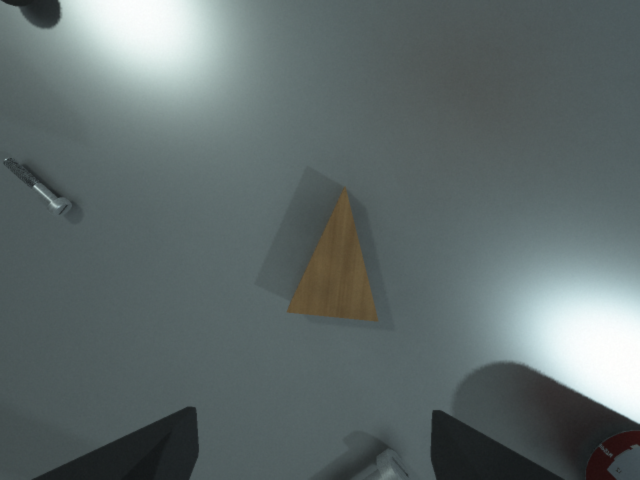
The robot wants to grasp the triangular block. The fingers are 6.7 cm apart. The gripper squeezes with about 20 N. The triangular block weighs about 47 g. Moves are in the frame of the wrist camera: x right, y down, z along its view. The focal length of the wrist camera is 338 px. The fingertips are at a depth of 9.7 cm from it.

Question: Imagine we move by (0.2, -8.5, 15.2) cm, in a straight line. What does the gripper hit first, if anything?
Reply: Nothing

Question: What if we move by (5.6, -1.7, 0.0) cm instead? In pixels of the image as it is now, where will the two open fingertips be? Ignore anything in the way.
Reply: (391, 369) and (630, 372)

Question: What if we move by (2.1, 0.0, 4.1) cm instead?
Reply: (285, 374) and (450, 375)
